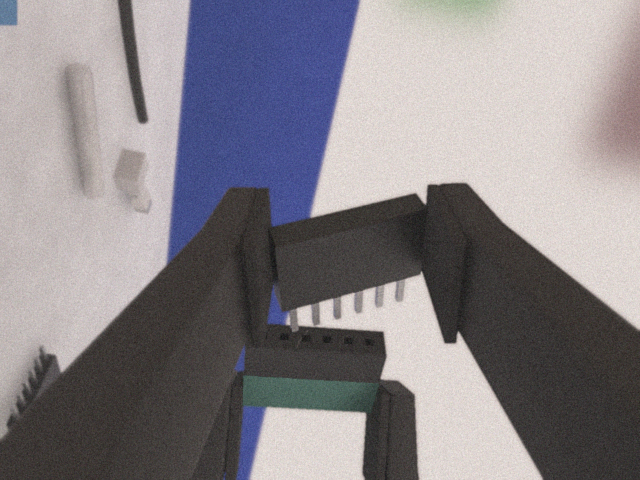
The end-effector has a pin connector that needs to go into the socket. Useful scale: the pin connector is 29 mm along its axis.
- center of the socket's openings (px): (316, 338)
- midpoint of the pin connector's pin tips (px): (347, 313)
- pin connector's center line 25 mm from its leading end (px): (349, 232)
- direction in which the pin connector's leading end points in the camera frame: [0.02, 0.74, 0.68]
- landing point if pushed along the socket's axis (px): (342, 338)
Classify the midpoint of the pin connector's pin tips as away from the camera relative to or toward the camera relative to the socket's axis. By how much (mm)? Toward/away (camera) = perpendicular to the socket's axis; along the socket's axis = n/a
away, 1.2 mm
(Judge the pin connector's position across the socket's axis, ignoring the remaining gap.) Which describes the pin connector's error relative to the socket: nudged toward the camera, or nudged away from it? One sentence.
It's nudged away from the camera.
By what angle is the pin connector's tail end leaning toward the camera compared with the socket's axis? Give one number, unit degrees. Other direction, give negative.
4
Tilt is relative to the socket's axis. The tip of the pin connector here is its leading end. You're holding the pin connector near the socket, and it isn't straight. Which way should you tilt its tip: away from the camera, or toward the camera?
toward
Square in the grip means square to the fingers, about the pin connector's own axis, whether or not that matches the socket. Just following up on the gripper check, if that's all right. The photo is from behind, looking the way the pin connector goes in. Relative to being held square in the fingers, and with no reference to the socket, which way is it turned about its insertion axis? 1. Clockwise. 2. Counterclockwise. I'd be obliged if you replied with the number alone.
2
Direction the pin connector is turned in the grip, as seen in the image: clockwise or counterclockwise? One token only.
counterclockwise
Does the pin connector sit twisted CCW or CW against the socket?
It sits twisted 19° CCW.
